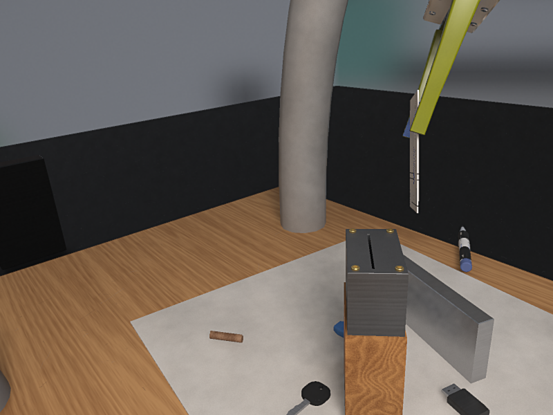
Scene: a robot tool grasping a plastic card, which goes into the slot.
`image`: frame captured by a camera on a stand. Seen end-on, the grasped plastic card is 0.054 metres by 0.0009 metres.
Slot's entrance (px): [370, 250]
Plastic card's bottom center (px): [413, 209]
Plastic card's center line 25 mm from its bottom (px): [413, 176]
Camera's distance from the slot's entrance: 35.9 cm
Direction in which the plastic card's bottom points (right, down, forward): [0.02, 1.00, 0.09]
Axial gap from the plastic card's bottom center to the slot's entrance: 23.2 mm
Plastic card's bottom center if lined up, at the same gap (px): [371, 222]
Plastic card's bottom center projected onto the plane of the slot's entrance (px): [412, 236]
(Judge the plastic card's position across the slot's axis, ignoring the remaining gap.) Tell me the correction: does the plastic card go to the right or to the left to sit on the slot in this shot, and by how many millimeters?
To the left, 30.3 millimeters
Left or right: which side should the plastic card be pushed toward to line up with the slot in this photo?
left
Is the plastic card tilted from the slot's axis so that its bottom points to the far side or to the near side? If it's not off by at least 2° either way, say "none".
Near side
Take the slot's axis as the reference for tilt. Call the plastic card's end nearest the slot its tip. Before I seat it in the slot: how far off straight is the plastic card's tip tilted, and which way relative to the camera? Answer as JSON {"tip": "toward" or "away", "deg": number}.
{"tip": "toward", "deg": 17}
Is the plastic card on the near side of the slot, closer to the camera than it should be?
No
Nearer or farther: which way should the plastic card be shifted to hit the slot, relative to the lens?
Nearer
